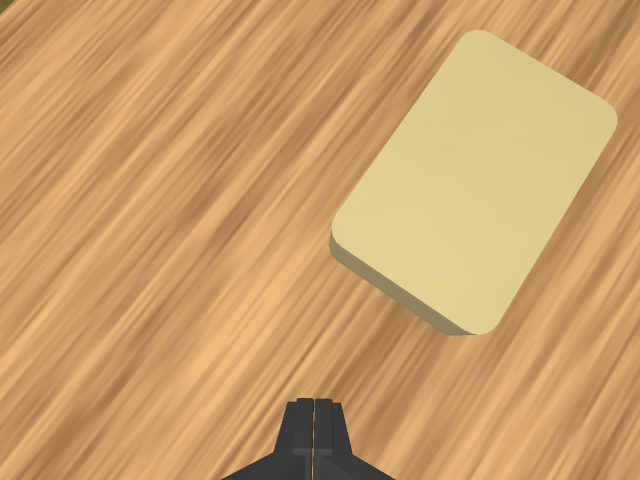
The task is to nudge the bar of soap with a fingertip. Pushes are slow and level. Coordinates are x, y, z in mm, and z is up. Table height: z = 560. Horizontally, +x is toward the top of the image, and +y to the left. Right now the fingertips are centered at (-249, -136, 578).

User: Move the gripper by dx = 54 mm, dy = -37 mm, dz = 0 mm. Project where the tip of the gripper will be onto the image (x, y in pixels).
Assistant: (439, 226)

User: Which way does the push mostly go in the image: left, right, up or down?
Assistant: up

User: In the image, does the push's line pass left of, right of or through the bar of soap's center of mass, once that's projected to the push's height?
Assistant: Through it

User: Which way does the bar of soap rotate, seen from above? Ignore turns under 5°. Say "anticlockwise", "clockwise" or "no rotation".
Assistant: no rotation

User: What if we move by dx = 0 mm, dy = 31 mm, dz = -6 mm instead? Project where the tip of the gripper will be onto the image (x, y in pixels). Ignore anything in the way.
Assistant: (204, 416)
